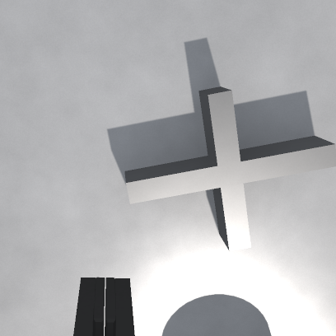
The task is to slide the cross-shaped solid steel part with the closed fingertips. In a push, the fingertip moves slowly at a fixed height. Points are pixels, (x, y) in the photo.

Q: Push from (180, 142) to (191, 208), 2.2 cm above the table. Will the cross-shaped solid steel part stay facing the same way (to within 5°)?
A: No.
